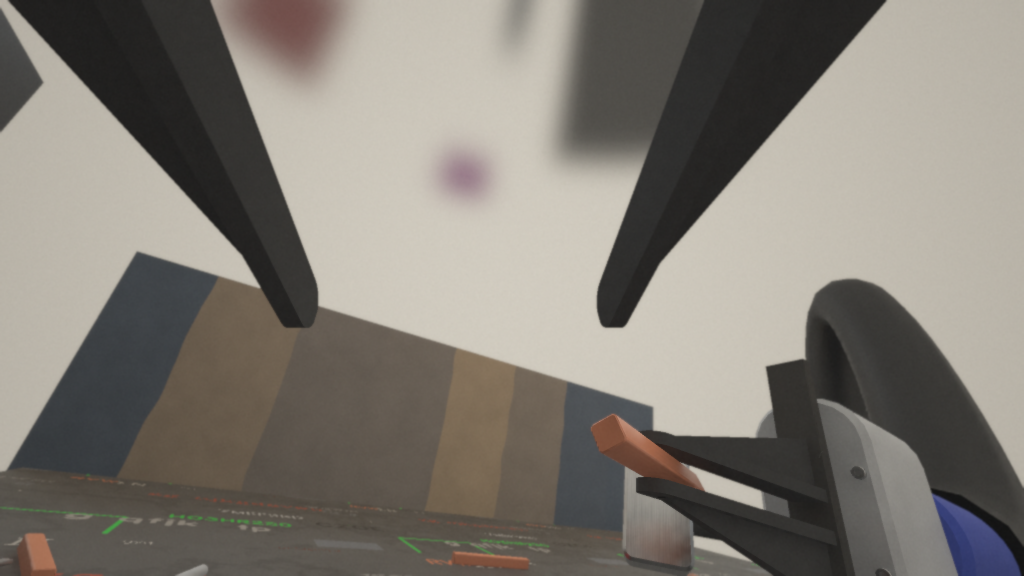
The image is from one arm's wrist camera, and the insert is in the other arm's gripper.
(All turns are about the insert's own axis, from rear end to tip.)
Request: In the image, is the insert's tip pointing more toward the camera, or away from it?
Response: Toward
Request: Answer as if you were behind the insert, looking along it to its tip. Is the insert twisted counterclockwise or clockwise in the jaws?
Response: Clockwise
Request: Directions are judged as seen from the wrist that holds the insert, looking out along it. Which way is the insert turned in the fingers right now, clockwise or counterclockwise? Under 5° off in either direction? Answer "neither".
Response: Clockwise
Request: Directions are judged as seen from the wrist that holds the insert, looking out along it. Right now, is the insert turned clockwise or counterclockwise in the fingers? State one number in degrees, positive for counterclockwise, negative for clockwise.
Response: -27
